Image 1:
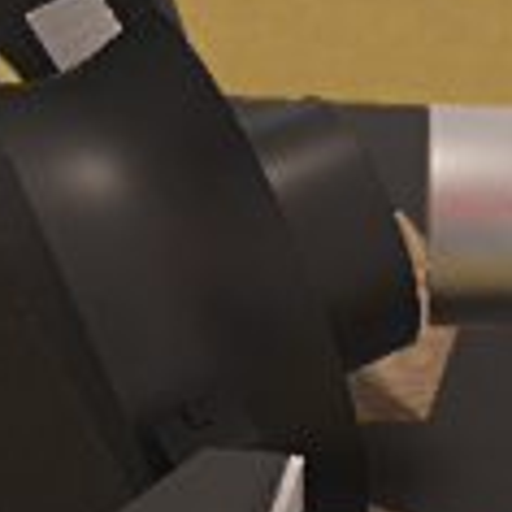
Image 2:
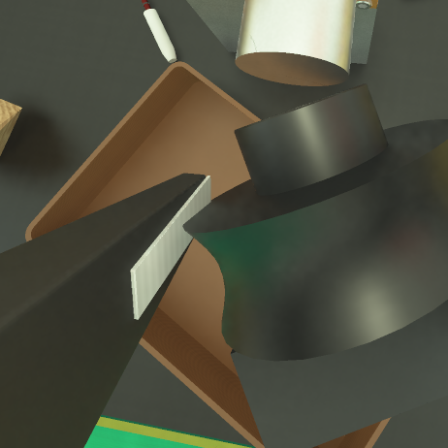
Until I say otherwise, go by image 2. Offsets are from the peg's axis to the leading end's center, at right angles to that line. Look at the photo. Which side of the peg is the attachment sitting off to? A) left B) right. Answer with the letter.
B
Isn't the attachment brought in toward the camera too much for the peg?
Yes
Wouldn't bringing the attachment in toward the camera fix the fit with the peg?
No
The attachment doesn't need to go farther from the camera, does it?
Yes, it does.
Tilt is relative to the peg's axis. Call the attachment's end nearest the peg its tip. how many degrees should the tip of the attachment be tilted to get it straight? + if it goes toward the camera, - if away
-11°
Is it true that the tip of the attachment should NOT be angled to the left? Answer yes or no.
yes
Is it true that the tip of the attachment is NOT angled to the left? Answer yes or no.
no
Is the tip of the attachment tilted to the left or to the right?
The tip is tilted to the left.
